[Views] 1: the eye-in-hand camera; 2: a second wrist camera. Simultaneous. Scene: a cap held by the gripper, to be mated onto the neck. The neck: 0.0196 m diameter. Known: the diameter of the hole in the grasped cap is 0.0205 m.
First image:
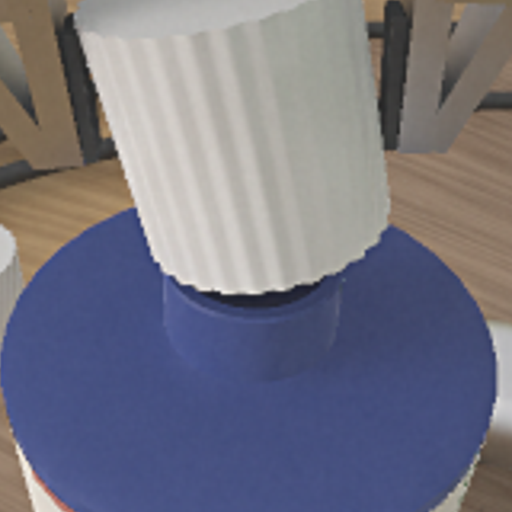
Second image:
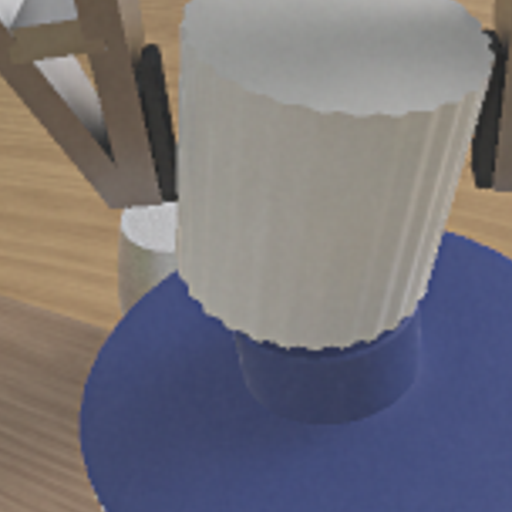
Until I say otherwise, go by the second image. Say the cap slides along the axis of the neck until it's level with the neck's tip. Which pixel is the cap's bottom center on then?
[309, 294]
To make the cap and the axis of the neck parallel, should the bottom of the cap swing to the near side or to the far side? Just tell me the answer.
near side
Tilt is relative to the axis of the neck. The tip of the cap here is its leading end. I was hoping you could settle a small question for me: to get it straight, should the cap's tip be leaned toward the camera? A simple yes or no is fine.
Yes
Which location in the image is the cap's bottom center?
[303, 254]
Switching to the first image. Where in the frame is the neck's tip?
[253, 257]
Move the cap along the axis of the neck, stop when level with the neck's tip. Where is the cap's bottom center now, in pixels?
[266, 257]
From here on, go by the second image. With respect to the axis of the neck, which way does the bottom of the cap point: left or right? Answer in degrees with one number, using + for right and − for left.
-12
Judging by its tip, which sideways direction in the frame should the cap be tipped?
Right
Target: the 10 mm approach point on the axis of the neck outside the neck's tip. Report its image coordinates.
[312, 217]
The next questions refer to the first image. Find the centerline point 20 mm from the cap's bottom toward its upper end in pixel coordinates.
[228, 46]
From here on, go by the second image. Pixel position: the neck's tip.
[322, 293]
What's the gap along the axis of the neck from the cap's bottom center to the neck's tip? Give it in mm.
5.4 mm
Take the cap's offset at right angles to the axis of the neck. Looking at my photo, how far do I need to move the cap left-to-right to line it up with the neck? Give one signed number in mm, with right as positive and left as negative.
+1.4 mm
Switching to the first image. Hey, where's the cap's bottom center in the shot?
[269, 218]
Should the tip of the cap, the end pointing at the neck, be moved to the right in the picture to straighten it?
No
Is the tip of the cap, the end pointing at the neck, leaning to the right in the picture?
Yes
